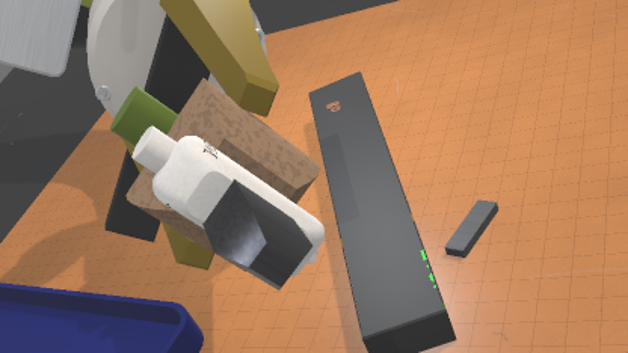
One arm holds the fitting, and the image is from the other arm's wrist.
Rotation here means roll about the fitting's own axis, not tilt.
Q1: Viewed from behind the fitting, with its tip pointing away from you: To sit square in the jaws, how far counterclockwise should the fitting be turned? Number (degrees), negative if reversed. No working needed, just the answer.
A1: -16

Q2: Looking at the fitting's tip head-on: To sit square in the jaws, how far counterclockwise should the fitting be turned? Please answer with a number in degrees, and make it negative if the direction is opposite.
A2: 16

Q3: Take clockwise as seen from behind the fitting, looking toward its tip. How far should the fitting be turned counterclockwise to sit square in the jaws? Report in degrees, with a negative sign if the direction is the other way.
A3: -16

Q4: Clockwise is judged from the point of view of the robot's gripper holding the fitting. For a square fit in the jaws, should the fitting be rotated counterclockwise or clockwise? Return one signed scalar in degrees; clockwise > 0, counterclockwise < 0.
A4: 16
